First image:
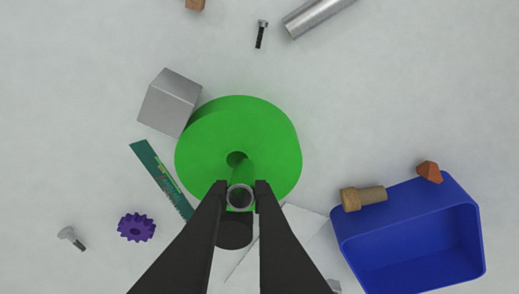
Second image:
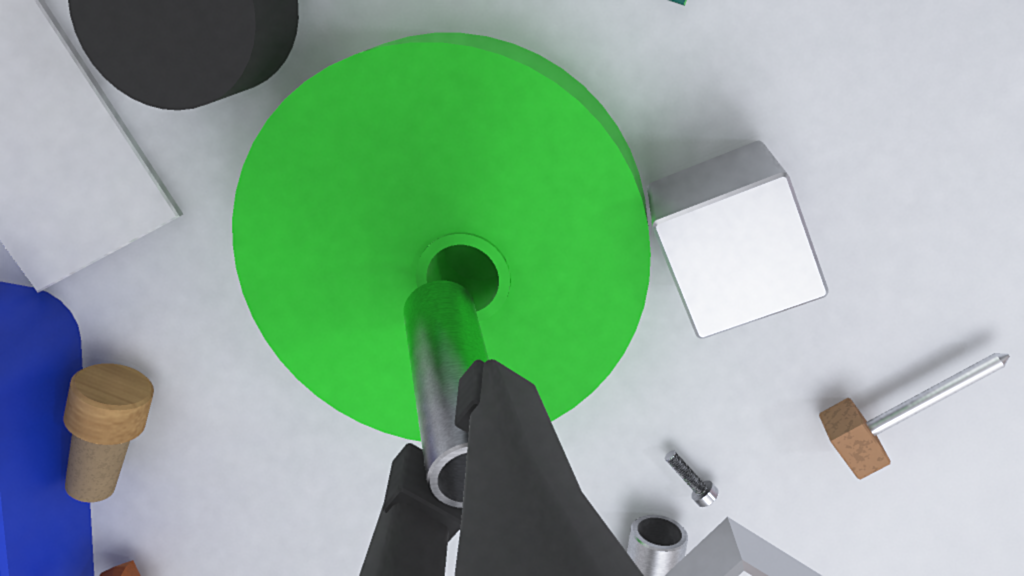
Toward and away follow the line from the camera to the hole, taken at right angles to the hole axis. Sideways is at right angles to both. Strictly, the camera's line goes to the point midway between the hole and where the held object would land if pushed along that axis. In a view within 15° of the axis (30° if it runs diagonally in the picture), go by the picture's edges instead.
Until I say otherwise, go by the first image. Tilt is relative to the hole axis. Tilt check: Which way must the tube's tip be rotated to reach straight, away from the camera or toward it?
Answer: The tip must be rotated 21° toward the camera.
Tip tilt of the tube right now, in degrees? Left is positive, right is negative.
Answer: -2°
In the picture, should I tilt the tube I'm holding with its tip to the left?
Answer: Yes
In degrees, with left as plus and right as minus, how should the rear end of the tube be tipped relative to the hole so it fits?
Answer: -2°
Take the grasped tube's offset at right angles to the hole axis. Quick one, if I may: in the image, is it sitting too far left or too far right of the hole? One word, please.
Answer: right
